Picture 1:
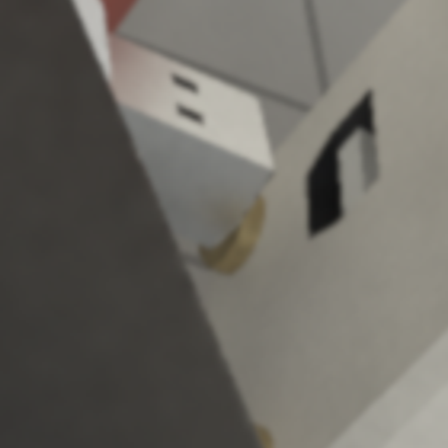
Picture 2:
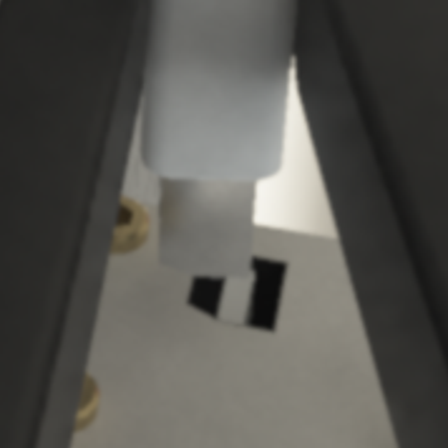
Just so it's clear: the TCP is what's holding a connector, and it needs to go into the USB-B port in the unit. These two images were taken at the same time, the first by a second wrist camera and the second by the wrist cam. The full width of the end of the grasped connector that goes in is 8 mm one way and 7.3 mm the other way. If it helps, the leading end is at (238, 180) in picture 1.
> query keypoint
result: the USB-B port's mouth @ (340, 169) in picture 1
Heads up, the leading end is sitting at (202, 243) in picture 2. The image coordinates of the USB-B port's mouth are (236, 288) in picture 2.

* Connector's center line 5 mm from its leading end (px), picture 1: (167, 148)
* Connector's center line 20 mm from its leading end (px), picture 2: (215, 48)
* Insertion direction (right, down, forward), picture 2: [-0.02, 0.85, 0.52]
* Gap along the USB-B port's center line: 5.5 mm
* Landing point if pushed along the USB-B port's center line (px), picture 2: (198, 291)
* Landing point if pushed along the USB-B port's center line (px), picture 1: (314, 214)
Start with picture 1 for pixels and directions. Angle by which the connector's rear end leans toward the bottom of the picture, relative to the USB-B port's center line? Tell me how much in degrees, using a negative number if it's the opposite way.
1
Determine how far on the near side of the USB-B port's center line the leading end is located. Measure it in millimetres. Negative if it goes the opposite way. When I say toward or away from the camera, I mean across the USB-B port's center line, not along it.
-0.8
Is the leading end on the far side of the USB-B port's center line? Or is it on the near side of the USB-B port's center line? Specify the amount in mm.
Far side, 0.8 mm
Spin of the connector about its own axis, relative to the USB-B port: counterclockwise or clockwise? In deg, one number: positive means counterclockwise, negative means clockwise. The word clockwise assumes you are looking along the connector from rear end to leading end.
11
